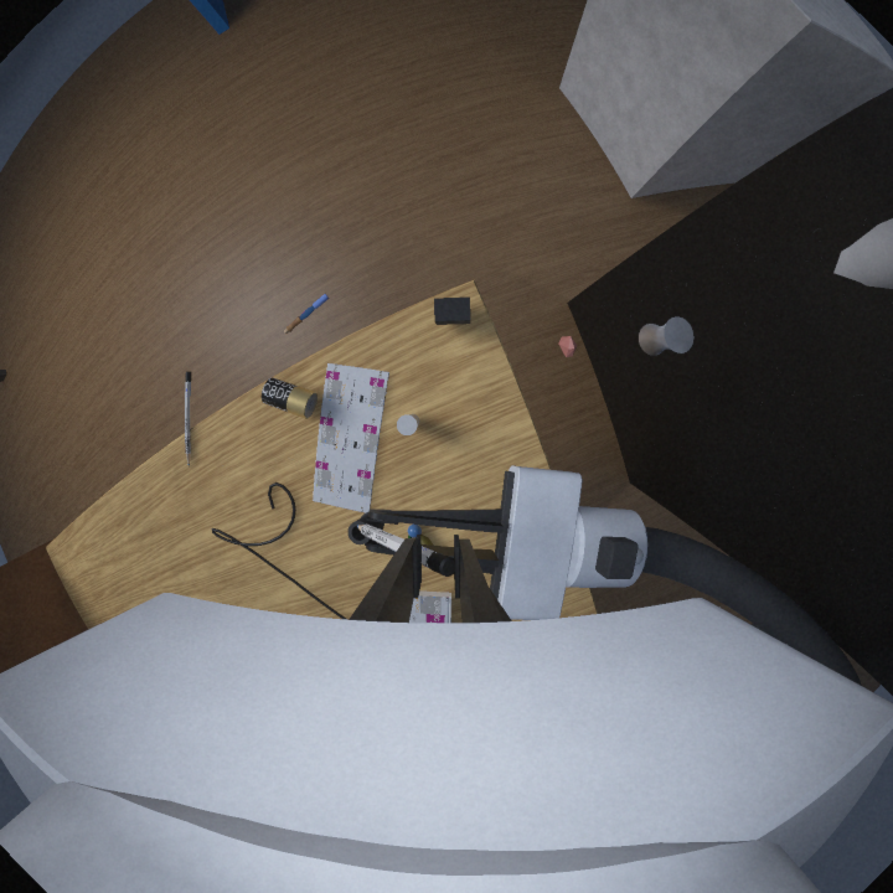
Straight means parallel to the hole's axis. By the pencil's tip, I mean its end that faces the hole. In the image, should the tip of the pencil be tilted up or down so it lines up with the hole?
up
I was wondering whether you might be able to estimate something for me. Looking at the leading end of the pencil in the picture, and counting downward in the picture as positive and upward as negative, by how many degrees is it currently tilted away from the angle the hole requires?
+2.3°
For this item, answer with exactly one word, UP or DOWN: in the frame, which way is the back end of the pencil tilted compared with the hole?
UP
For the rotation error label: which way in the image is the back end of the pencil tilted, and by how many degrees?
Right, 34.2°
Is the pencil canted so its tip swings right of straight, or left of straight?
Left
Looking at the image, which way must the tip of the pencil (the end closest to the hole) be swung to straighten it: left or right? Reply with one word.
right
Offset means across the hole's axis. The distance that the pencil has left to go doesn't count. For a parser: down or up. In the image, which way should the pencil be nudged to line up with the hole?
down
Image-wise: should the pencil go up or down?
Down
